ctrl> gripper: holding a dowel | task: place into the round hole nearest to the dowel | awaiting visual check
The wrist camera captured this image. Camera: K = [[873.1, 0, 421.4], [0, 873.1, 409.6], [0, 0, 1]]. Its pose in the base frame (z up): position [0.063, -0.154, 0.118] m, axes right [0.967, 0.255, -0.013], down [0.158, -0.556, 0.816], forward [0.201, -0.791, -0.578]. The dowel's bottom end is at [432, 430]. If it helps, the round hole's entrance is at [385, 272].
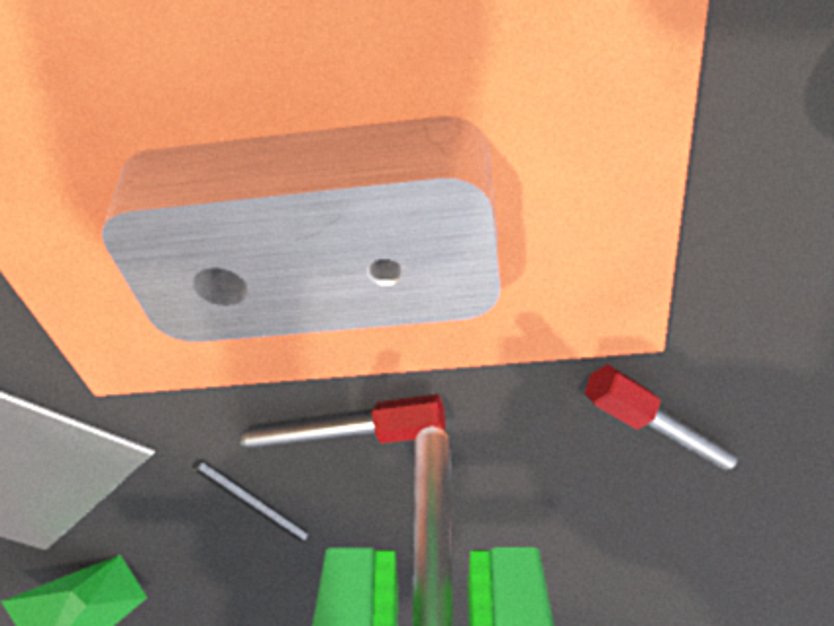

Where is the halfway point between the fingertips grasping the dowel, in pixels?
[432, 568]
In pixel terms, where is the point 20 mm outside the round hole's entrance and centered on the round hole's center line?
[380, 372]
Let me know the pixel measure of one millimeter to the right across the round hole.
6.3
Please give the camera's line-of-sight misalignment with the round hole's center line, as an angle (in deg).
46 degrees
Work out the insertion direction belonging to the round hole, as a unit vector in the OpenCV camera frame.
[0.01, -0.82, 0.58]
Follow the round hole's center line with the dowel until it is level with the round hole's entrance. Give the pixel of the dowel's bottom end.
[433, 282]
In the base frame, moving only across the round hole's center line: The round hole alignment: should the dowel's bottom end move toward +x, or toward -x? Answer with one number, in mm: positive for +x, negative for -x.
-7.9
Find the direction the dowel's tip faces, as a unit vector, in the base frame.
[-0.01, -0.01, -1.00]
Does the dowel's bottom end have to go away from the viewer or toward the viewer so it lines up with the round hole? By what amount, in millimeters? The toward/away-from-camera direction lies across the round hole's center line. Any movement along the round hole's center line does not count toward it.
Toward, 2.0 mm
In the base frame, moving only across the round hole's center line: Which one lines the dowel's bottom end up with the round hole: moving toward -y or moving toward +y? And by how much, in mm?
+y, 0.2 mm
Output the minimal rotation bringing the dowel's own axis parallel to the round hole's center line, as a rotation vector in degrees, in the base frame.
[0, -1, 0]
